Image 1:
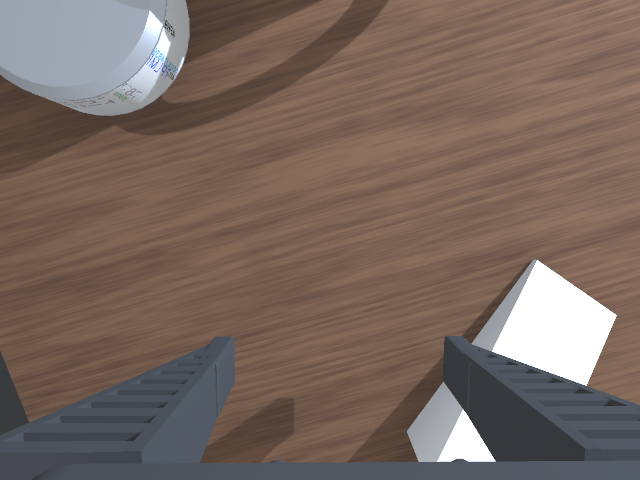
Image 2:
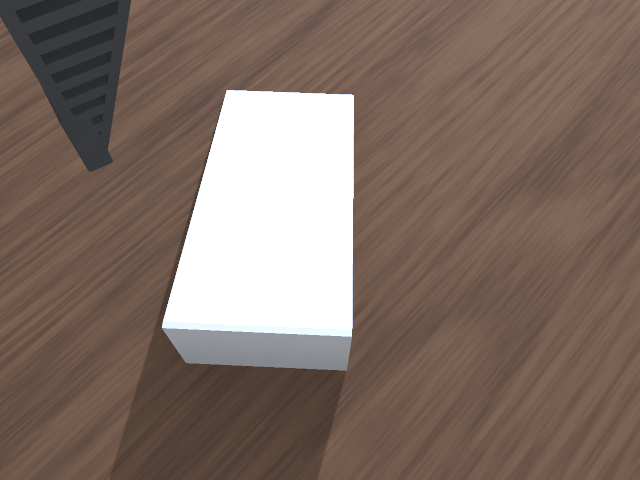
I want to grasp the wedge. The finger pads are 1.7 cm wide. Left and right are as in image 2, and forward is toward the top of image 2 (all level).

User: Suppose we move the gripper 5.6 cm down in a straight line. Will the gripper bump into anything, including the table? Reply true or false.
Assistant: true
